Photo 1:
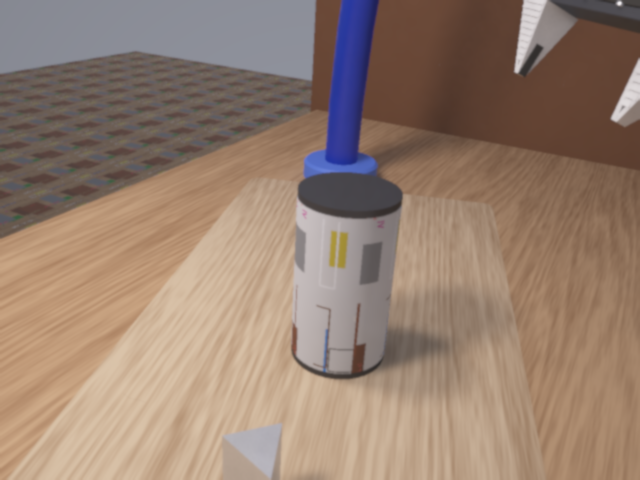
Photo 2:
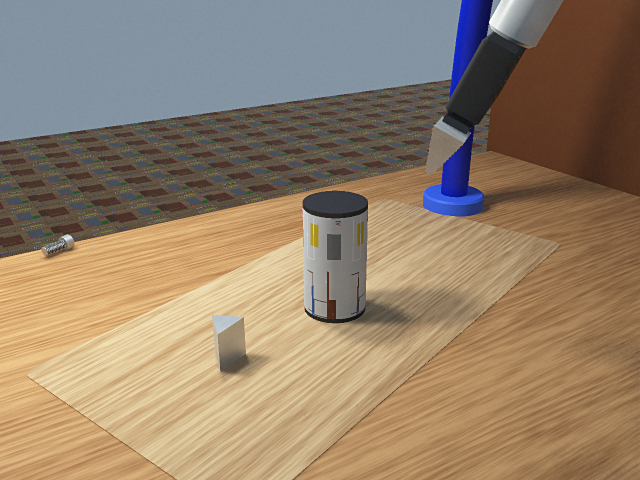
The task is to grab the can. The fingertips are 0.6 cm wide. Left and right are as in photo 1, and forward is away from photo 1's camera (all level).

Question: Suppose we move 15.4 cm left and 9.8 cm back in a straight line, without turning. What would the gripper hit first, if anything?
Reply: Nothing
